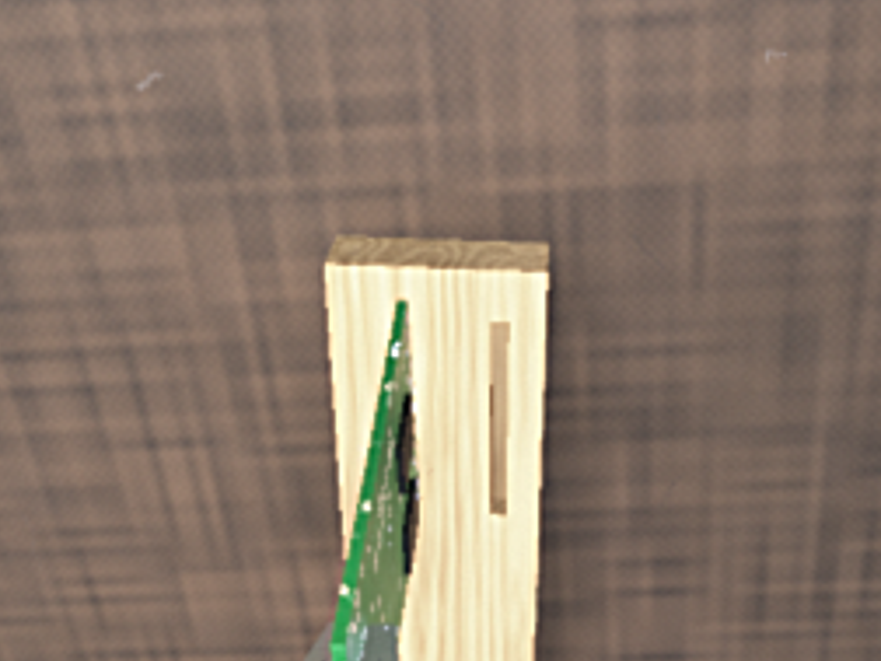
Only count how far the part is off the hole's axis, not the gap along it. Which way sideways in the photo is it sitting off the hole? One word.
left

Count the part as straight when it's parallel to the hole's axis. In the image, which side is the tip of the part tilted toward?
Left

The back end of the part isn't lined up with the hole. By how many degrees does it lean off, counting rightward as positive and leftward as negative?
+2°

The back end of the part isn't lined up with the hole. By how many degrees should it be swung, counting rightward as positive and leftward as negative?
-2°

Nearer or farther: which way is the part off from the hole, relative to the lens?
Nearer

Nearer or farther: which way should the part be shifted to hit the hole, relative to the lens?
Farther

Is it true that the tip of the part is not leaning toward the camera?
No

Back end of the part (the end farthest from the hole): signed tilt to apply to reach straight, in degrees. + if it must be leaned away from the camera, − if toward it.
-9°

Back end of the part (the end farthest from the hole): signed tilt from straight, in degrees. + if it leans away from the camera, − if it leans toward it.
9°
